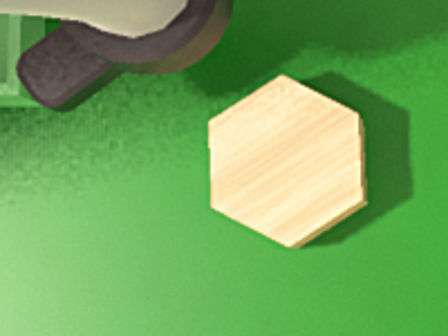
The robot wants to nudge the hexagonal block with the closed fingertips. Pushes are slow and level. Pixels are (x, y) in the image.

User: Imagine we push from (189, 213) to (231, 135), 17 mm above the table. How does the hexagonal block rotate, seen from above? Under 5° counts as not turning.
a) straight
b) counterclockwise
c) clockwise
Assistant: c

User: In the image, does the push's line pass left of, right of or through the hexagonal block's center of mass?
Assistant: Left of it

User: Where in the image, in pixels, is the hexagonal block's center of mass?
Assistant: (289, 163)

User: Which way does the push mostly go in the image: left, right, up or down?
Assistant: up
